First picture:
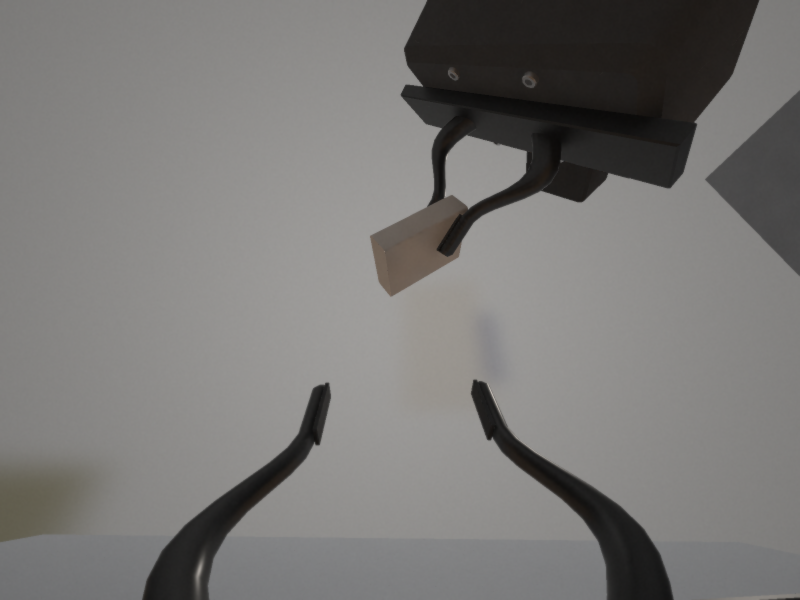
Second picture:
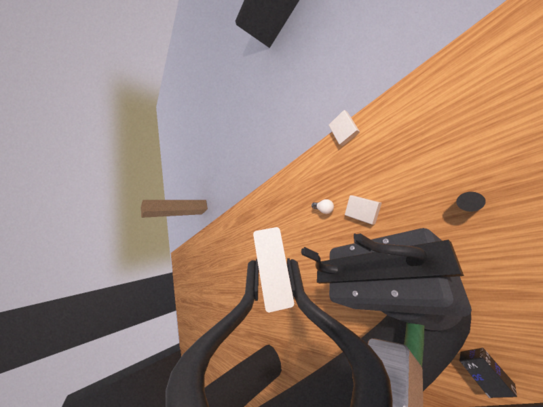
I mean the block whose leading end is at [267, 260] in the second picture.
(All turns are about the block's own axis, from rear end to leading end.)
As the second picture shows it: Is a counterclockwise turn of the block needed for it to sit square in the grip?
no
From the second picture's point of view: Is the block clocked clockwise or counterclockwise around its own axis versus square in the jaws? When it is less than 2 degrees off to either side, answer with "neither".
counterclockwise
